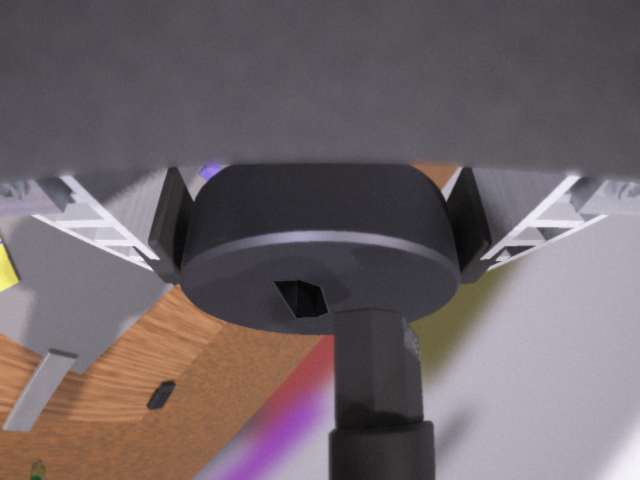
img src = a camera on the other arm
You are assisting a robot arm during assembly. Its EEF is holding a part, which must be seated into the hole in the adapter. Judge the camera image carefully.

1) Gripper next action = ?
Twist the part 16° clockwise, as seen from its back end. Move the part 13.0 mm to the left and 18.5 mm away from the viewer. Then guide it straight in.
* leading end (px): (385, 329)
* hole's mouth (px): (305, 301)
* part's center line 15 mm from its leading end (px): (390, 437)
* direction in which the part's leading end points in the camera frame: [0.00, -0.88, 0.47]
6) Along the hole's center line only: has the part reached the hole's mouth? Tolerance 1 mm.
no
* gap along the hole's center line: 10.7 mm
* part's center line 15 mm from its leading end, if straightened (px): (390, 437)
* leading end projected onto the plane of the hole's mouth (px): (380, 260)
